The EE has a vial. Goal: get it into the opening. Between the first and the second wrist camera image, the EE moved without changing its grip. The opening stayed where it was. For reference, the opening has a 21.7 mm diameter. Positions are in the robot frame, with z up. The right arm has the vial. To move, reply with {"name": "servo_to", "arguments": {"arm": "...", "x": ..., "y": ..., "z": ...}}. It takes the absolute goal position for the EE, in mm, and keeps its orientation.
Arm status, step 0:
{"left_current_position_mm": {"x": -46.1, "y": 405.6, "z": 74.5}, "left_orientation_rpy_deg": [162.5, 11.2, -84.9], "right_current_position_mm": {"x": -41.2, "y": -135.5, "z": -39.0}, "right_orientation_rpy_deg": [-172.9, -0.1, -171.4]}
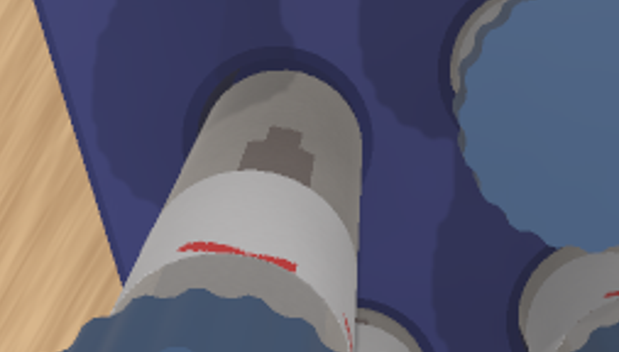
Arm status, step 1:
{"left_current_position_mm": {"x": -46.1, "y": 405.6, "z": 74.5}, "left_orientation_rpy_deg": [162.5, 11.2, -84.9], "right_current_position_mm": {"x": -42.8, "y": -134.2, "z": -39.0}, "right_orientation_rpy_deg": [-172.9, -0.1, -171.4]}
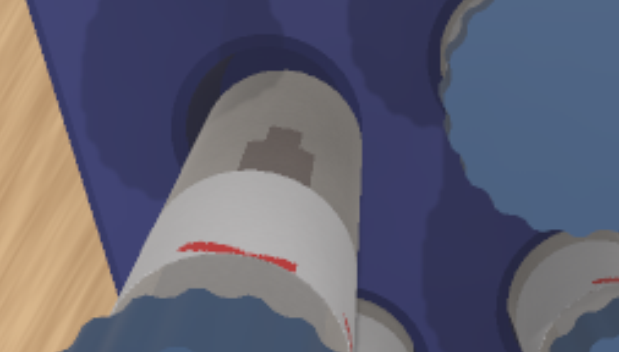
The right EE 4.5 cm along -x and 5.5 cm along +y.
{"name": "servo_to", "arguments": {"arm": "right", "x": -87.8, "y": -79.2, "z": -39.0}}
